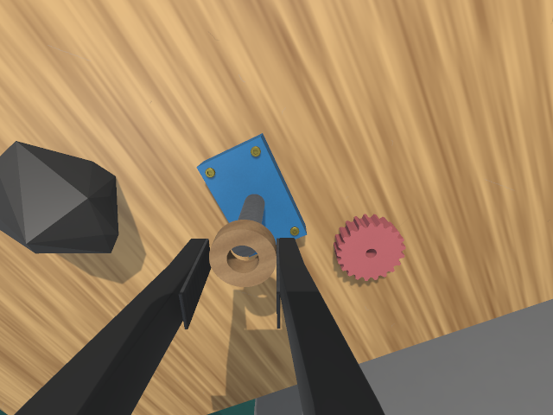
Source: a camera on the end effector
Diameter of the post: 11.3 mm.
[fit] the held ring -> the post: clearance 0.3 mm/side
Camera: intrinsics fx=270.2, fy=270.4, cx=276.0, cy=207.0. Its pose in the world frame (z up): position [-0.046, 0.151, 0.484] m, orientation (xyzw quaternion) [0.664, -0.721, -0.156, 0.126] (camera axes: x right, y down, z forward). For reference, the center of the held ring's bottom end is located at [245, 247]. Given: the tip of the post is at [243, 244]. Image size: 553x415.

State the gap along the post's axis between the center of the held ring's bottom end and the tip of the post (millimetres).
3

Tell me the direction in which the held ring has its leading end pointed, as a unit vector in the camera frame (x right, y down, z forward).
[0.00, -0.38, 0.93]

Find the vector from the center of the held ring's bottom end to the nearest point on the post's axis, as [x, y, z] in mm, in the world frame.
[-0.2, 1.0, 0.0]

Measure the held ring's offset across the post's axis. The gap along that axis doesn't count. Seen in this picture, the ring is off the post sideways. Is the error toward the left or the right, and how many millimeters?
Toward the right, 1 mm

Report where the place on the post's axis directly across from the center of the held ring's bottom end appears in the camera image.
[242, 248]

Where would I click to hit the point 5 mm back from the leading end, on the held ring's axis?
[243, 254]

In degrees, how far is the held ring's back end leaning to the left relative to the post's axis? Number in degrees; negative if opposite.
-1.2

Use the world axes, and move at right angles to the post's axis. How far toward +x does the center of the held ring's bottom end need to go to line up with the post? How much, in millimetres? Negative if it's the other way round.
0

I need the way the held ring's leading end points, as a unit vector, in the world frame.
[-0.02, 0.03, -1.00]

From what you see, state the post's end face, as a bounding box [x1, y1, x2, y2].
[229, 232, 257, 256]

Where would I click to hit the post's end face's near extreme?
[246, 233]

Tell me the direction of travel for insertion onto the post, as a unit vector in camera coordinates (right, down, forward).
[0.03, -0.39, 0.92]

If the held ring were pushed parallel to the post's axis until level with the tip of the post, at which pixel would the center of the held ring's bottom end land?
[246, 244]
